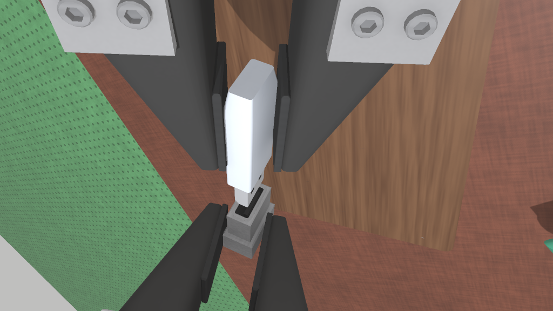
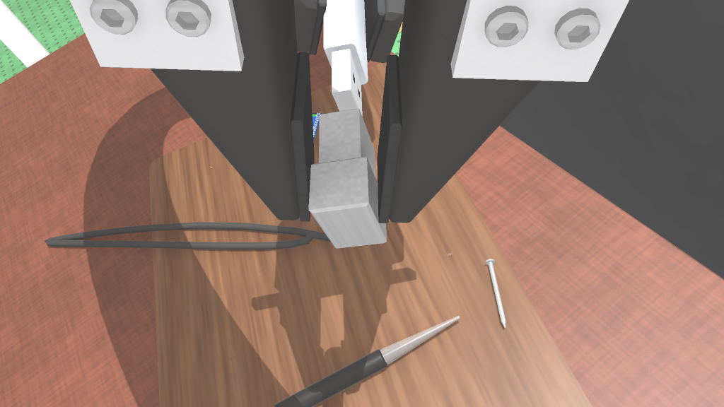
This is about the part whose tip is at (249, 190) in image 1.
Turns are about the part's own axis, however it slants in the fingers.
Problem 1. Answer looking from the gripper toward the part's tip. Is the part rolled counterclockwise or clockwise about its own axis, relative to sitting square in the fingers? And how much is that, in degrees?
25° clockwise

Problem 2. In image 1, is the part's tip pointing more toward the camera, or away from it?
Away

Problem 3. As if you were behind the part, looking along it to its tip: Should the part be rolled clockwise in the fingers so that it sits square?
No
